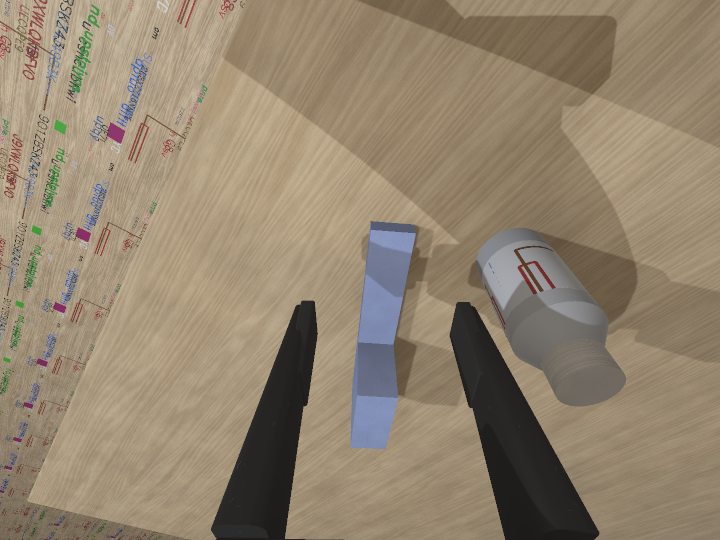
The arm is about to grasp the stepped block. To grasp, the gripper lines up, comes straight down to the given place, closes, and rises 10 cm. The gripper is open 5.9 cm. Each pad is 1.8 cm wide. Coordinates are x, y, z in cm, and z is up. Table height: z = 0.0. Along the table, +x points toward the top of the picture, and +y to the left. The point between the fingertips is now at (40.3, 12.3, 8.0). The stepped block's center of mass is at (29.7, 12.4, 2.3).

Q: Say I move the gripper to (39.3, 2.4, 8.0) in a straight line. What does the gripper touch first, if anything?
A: The bottle
